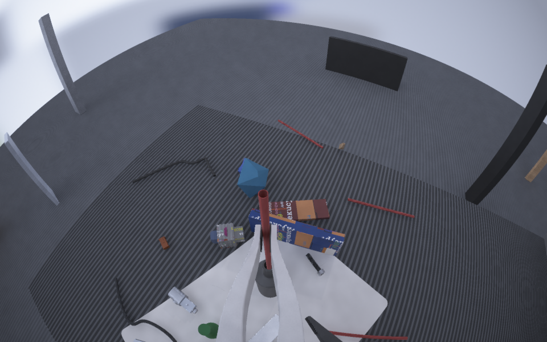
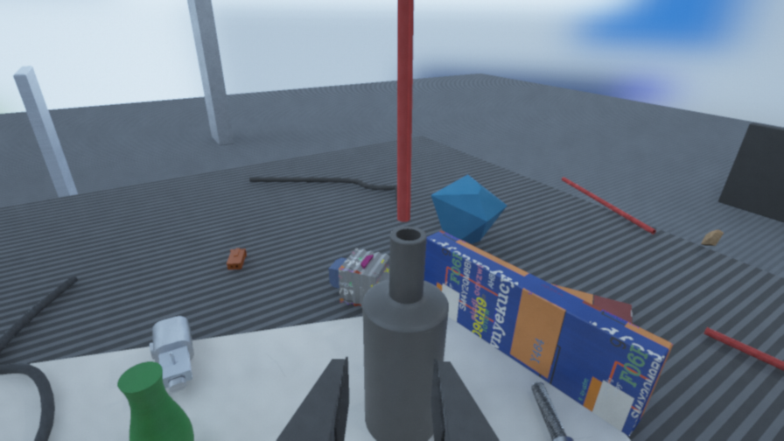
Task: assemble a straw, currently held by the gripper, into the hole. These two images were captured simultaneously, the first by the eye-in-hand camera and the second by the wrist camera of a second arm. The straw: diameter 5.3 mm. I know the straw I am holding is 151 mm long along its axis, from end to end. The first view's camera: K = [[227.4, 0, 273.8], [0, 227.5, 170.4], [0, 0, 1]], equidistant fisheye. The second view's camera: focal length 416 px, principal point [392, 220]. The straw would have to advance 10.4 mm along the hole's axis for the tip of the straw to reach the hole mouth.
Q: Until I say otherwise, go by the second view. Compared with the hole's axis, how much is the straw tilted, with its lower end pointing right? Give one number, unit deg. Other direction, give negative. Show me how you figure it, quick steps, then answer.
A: Lower end at [403, 218]
50 mm back along its center line: [404, 92]
If it were straight, that would be at [408, 91]
The difference has a component of 3.0 px left
At about 2.87 px/mm, that's 3.0 / 2.87 = 1.0 mm
Its top leans asin(1.0 / 50) = 1° that way, so its lower end points right
Answer: 1
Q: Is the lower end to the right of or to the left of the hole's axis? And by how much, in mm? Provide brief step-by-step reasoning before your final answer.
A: Lower end at [403, 218], hole at [408, 234]
Gap along the axis ≈ 10.4 mm
Pushed straight in, it lands at [403, 240]
Its miss has a component of 5.1 px left
Scale that way ≈ 2.37 px/mm
Offset = 5.1 / 2.37 = 2.2 mm
Answer: Left, 2.2 mm
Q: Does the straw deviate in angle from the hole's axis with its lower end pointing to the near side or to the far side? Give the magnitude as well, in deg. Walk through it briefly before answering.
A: If it were straight, the straw would be seen about 63° from end-on
It's seen about 61° from end-on
Its top leans 63 - 61 = 2° to the near side, so its lower end points to the far side
Answer: Far side, 2 degrees
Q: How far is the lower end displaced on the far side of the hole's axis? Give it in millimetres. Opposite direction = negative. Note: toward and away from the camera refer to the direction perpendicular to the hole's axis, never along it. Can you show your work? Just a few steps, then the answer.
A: The second view: lower end at [403, 218], hole at [408, 234]
The first view: lower end at [269, 267], hole at [268, 265]
Let g be the gap along the axis, d the offset away from the second view's camera, and s the offset to the right in the second view
s ≈ -2.1 mm
In the second view it looks 6.3 mm out along the axis: 0.88 g + 0.48 d = 6.3
In the first view it looks -2.7 mm out along the axis: 0.3 g + 0.89 d + 0.35 s = -2.7
Solving: g = 10.2 mm, d = -5.7 mm
Answer: -5.7
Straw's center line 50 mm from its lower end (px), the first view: [267, 254]
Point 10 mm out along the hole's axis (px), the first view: [268, 262]
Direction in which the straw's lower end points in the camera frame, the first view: [0.00, 0.62, 0.78]
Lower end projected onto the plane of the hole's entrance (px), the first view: [269, 269]
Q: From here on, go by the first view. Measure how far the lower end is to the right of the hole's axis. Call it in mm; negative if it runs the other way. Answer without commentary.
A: 0.1
